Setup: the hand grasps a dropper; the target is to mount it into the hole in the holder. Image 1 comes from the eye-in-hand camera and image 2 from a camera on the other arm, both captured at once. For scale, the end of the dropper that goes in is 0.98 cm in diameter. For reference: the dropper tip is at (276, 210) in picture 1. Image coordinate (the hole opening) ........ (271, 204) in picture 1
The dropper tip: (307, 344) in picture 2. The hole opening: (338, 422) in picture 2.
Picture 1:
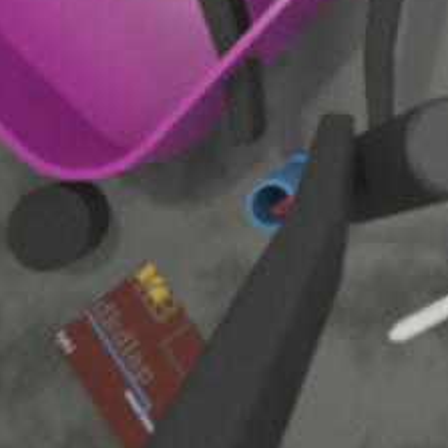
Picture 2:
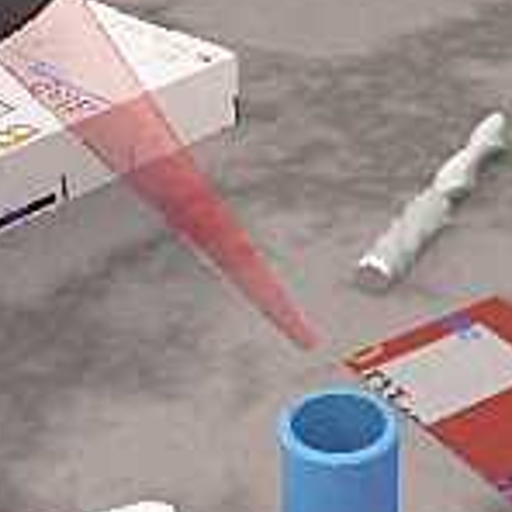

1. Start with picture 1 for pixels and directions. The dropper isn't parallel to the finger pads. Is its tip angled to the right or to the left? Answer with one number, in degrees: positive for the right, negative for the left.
-26.5

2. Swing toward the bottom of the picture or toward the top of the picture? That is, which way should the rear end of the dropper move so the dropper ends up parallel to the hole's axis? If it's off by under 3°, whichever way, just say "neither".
down

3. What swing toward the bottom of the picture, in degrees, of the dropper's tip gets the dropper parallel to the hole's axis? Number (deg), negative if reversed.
-13.6

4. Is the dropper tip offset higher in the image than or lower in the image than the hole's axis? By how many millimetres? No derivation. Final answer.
0 mm

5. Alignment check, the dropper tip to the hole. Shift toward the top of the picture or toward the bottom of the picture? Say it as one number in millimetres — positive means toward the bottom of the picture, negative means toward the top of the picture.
0

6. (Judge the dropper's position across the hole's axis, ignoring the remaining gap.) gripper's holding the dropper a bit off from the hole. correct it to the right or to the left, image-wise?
to the left

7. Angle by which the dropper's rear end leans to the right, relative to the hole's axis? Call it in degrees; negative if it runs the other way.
27.1
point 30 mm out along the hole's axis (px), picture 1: (248, 224)
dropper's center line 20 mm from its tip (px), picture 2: (205, 224)
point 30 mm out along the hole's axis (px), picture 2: (334, 180)
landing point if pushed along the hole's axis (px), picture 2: (310, 423)
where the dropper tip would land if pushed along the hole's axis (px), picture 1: (282, 203)
